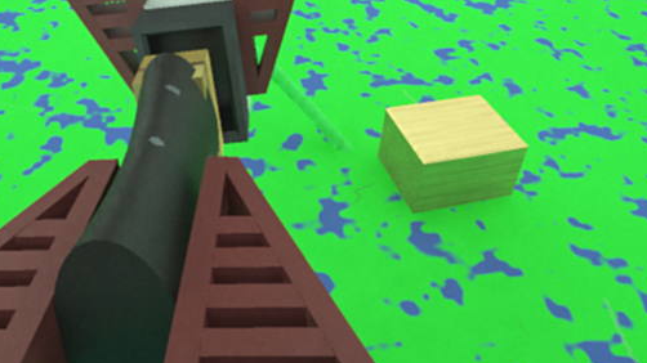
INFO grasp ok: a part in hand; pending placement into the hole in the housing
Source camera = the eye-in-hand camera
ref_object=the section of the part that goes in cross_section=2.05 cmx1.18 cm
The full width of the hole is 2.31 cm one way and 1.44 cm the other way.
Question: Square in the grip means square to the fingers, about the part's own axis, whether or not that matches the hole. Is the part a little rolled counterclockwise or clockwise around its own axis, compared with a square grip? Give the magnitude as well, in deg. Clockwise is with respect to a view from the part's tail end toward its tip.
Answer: counterclockwise, 4°
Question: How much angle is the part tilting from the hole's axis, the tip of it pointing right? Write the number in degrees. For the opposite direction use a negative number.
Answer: -1
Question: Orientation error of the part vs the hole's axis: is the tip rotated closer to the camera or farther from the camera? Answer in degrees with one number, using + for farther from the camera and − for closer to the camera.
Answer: 0
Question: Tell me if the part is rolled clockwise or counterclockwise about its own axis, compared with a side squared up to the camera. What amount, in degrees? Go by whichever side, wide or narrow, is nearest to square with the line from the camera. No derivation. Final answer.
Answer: counterclockwise, 22°
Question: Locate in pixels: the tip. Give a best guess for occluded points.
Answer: (185, 99)
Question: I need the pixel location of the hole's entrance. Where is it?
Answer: (191, 86)
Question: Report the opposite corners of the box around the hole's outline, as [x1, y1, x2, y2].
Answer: [145, 29, 235, 139]
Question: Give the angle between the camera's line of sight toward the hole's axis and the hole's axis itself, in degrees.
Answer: 28°
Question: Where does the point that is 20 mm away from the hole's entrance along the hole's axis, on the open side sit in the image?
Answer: (177, 140)
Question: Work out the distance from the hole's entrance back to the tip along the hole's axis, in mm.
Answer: 5.5 mm
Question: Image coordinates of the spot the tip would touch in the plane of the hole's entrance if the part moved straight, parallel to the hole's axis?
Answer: (189, 86)
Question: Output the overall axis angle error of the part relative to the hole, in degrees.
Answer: 1°
